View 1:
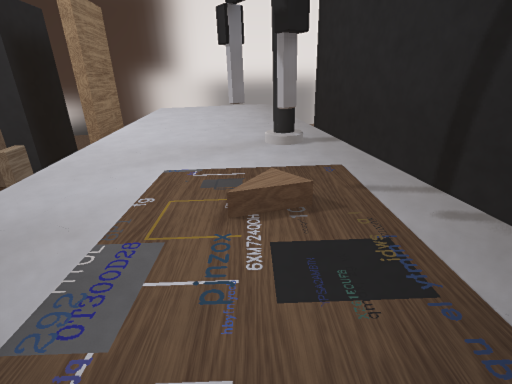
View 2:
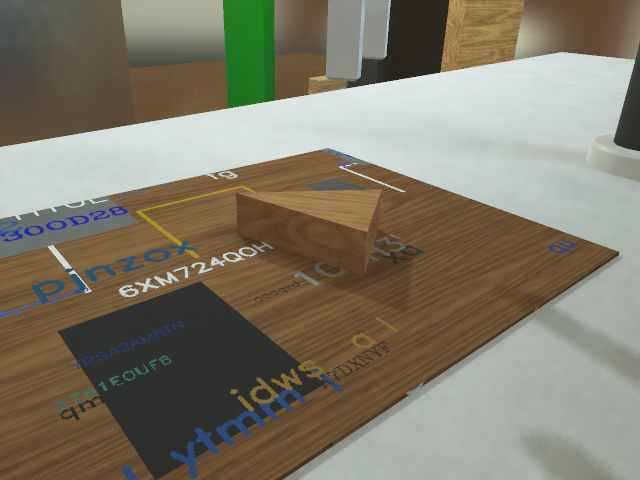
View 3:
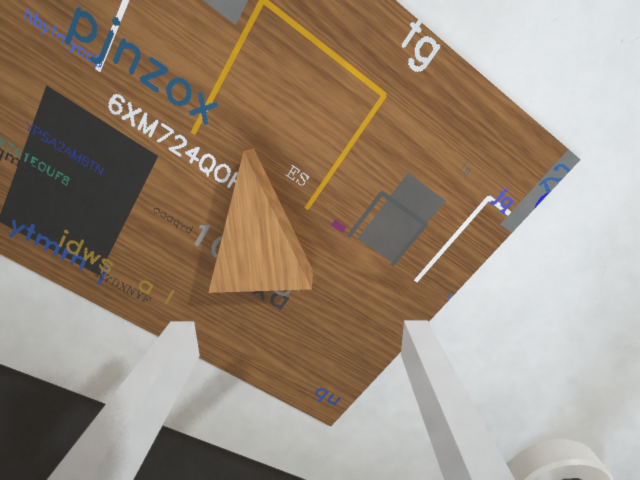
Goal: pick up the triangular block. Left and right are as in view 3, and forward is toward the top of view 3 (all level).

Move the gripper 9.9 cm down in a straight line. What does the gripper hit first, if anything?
The triangular block
